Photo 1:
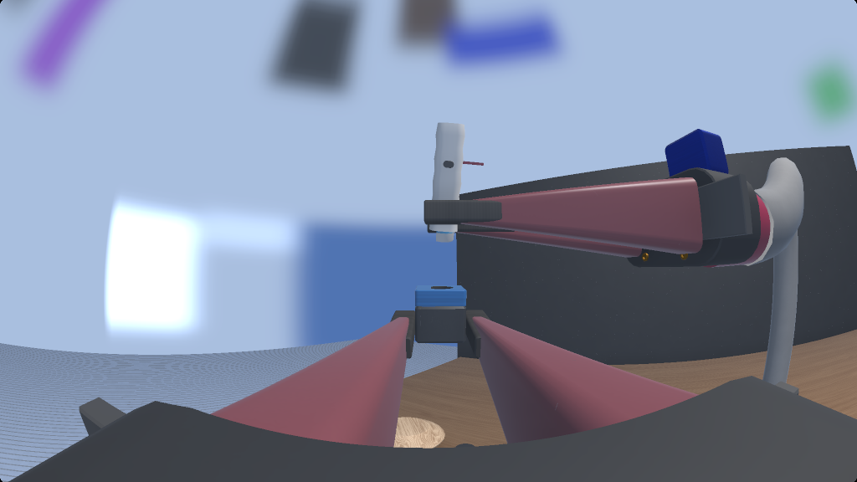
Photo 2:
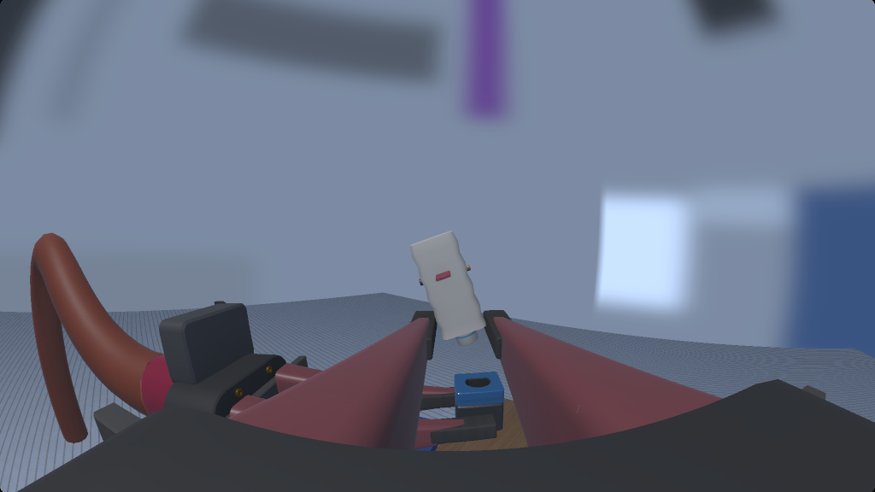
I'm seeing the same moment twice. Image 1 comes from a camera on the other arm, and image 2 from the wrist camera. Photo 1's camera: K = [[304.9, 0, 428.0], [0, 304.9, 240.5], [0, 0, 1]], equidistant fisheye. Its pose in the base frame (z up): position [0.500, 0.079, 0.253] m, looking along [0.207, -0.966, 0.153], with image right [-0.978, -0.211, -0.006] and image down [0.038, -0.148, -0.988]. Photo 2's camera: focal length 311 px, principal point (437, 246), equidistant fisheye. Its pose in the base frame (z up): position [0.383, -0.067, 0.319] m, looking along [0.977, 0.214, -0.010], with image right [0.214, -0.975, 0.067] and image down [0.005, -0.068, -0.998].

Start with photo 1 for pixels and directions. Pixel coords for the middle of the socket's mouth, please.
(439, 287)
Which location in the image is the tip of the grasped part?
(442, 239)
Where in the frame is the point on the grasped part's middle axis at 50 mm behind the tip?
(450, 127)
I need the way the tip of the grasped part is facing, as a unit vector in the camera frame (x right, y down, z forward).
[-0.07, 0.97, 0.25]
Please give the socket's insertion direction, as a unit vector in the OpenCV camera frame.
[0.00, 1.00, -0.05]
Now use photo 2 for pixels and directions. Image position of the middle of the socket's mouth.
(477, 381)
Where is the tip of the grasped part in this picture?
(468, 340)
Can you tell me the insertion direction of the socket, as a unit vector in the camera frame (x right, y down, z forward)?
[0.04, 1.00, 0.02]
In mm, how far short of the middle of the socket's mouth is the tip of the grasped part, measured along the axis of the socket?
22 mm
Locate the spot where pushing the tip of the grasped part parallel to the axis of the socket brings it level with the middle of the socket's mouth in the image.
(468, 383)
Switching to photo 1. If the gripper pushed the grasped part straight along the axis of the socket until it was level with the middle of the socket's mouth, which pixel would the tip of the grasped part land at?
(442, 288)
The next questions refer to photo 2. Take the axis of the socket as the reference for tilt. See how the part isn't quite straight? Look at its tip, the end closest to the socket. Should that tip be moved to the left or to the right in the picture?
Left
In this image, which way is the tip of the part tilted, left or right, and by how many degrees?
Right, 17 degrees
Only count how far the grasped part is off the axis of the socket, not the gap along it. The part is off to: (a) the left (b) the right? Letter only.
a
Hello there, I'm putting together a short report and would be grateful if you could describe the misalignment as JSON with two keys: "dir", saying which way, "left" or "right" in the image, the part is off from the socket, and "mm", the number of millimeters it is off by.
{"dir": "left", "mm": 4}
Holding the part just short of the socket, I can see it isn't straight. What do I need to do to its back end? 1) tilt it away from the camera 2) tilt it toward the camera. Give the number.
1
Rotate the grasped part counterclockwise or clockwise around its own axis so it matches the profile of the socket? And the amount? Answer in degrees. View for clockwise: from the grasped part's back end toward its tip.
counterclockwise, 2°
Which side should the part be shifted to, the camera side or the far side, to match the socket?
The far side, 1 mm.
